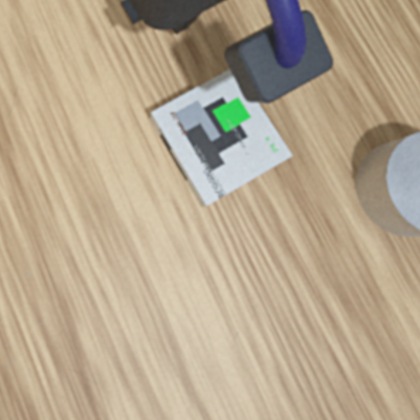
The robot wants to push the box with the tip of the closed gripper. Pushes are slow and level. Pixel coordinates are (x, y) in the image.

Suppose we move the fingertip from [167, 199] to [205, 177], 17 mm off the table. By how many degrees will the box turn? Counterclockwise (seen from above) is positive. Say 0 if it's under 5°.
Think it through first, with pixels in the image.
In the image, it goes mostly right.
The center of mass is at [218, 137].
The push's line passes below the center of mass.
Pushing right, below the center of mass, turns it counterclockwise.
Answer: 11
